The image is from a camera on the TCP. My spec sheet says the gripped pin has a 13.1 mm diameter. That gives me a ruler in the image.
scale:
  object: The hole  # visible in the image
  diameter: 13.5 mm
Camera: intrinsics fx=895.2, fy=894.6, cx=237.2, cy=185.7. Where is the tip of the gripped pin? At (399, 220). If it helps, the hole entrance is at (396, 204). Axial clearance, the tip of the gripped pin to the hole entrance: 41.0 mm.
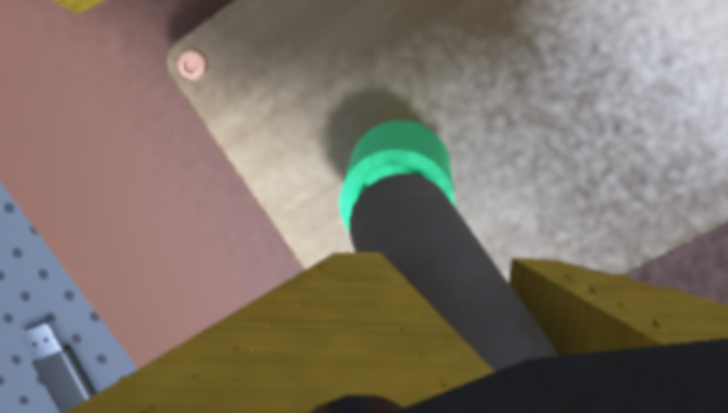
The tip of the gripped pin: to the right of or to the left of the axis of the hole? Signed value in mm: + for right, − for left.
0.7

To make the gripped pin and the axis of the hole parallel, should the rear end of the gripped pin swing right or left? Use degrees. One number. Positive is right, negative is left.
-12

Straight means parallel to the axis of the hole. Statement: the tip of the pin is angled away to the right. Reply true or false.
false

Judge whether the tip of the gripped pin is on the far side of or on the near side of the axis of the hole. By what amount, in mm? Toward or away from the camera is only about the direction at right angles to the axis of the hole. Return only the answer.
11.0 mm to the near side

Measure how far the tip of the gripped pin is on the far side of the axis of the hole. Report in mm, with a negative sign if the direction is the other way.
-11.0

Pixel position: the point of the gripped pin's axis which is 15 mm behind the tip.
(423, 268)

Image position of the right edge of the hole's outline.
(436, 208)

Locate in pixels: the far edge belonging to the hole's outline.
(392, 241)

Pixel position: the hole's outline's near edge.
(399, 167)

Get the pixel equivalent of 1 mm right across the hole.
5.9

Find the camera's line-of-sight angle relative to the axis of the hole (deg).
18

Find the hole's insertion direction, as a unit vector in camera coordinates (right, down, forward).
[0.20, -0.28, 0.94]

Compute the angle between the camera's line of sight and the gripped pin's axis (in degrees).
23

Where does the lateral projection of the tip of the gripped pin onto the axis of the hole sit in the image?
(386, 300)
